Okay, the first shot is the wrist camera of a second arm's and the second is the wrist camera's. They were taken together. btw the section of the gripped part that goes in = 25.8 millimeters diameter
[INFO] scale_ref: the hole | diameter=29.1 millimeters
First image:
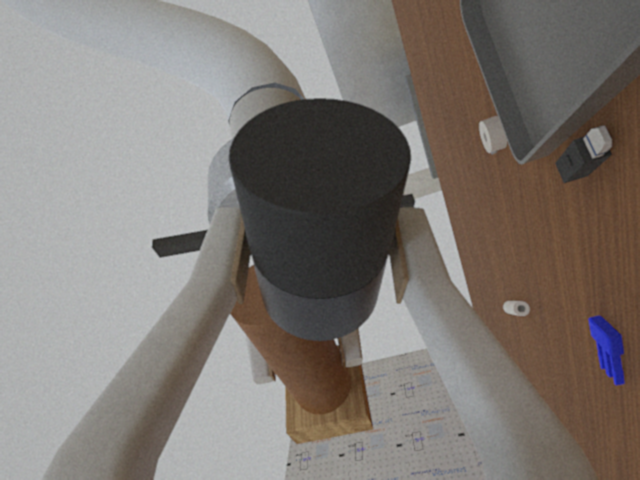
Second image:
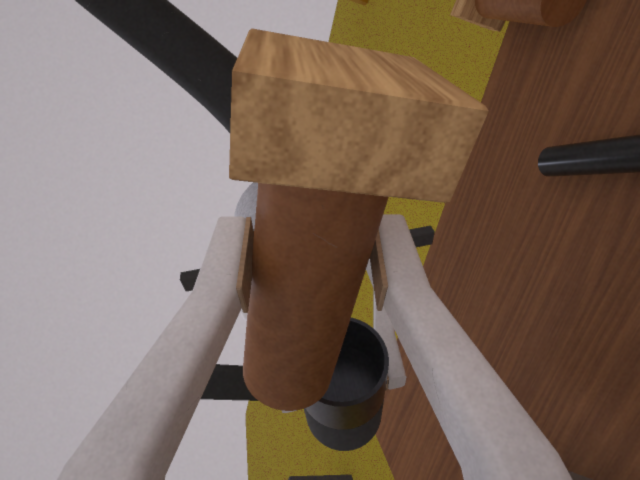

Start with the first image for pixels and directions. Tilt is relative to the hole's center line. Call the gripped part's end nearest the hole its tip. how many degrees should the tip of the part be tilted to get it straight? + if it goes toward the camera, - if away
+10°
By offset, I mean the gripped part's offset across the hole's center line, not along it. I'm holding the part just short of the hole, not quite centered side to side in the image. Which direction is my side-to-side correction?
Rightward.
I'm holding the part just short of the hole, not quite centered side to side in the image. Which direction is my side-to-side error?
Leftward.
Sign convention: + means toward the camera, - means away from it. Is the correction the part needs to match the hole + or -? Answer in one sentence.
The correction is +.
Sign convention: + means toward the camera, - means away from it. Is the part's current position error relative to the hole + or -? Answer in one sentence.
The error is -.
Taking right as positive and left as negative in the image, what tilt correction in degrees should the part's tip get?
14°
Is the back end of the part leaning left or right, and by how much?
Right, 14°
